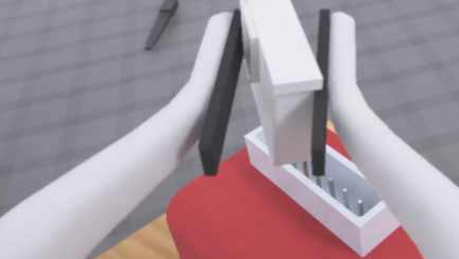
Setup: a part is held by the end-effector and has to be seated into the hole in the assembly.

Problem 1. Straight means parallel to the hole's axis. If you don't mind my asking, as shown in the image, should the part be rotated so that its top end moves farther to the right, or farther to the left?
Its top end should move 9° farther to the left.
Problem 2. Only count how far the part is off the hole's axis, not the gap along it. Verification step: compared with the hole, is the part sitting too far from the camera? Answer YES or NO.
NO
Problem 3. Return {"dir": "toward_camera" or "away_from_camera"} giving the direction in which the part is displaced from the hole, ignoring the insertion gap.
{"dir": "toward_camera"}
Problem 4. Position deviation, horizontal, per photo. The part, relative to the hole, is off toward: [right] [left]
Left
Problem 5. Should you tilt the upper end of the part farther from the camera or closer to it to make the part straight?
farther
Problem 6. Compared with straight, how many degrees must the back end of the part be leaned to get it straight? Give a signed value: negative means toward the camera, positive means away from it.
+5°
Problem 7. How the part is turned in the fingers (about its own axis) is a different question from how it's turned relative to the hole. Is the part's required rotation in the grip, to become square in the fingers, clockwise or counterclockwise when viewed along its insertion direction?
Clockwise
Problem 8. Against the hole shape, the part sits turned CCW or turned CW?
CW
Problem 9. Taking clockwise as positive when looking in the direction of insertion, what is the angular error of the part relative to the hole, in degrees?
26°
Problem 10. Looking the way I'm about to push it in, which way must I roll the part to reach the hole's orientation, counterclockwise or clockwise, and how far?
Counterclockwise, 26°.
